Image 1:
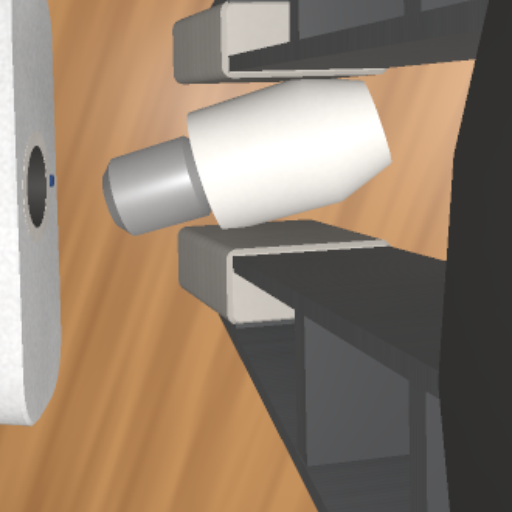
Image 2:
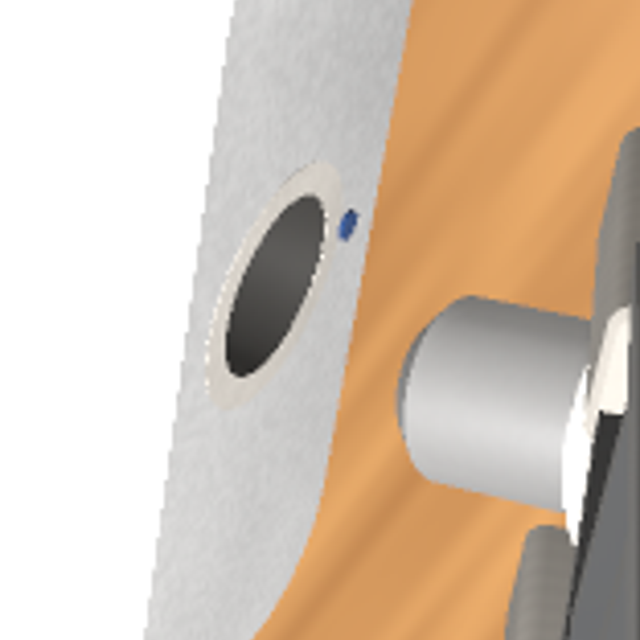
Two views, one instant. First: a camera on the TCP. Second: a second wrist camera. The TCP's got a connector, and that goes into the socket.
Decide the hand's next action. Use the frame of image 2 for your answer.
Swing the connector's rear end 9° down in the image and 15° farther from the camera, pivoting on its tip. Move the connector 0.0017 m up in the image and 0.0012 m closer to the camera. Then guide it straight in.
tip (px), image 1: [113, 200]
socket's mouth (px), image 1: [37, 186]
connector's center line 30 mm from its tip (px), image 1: [327, 136]
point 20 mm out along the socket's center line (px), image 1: [176, 185]
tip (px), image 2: [432, 383]
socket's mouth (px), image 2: [275, 285]
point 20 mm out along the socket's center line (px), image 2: [573, 413]
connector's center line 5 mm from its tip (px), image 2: [504, 399]
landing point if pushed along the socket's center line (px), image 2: [271, 313]
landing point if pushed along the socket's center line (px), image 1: [37, 200]
